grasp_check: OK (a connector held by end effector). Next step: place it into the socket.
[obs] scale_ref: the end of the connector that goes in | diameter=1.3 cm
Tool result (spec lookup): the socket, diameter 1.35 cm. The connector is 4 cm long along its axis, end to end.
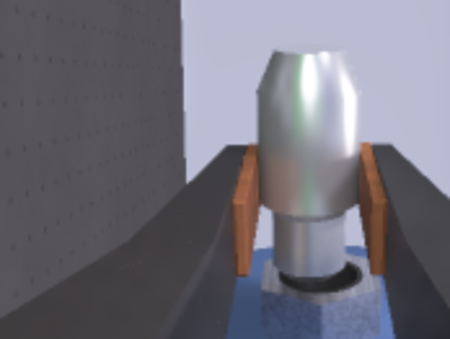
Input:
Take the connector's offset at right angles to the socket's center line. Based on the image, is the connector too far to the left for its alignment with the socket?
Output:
Yes
